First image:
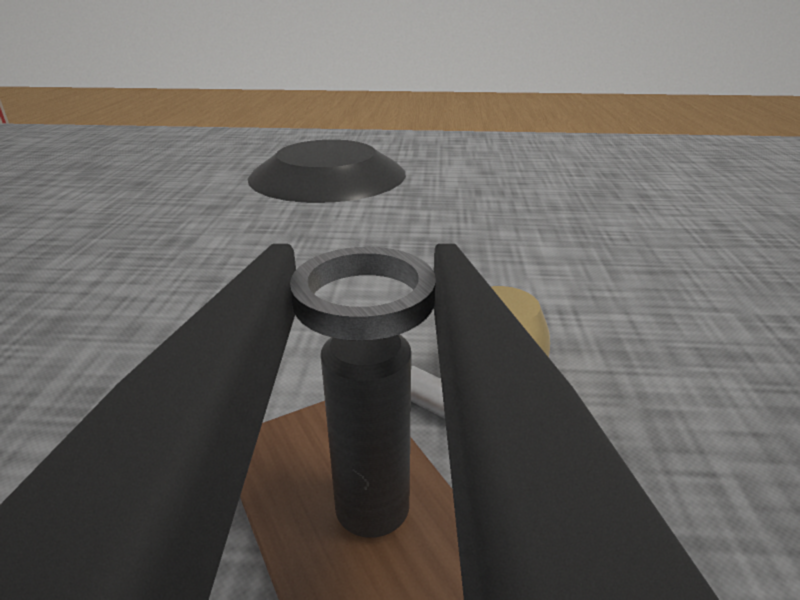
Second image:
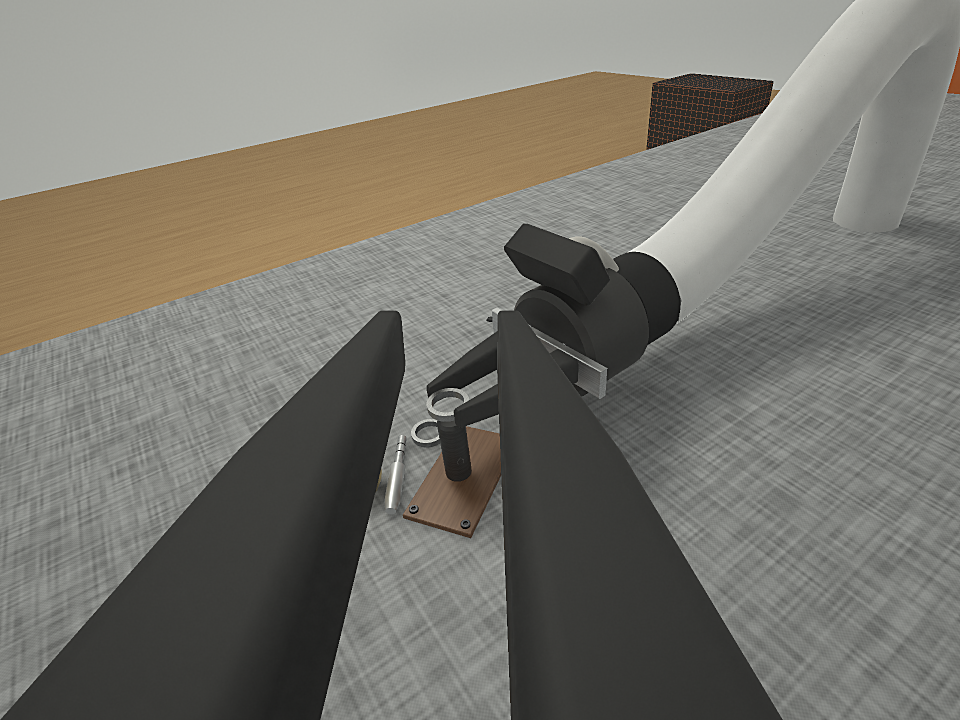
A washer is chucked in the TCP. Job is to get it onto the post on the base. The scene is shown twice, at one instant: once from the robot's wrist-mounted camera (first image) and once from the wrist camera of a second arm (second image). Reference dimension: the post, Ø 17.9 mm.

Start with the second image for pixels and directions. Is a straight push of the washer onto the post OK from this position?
Yes. It's lined up and straight, so guide it straight on.
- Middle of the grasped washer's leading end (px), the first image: (364, 301)
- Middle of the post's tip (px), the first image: (365, 343)
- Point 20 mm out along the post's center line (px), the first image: (361, 250)
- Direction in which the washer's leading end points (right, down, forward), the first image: [0.00, 0.86, 0.51]
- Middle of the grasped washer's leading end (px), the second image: (448, 407)
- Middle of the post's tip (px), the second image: (450, 419)
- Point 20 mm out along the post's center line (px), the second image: (446, 395)
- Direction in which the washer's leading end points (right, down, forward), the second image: [0.08, 0.80, 0.59]
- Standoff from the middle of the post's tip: 9.7 mm
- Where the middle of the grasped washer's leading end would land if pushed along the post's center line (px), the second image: (450, 419)
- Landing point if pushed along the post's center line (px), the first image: (366, 343)
